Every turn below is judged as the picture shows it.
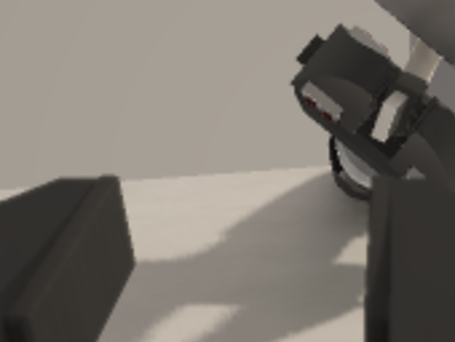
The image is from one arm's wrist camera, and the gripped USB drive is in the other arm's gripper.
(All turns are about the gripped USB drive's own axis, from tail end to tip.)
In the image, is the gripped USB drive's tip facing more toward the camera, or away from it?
Toward

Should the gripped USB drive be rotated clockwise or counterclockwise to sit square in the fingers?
Clockwise
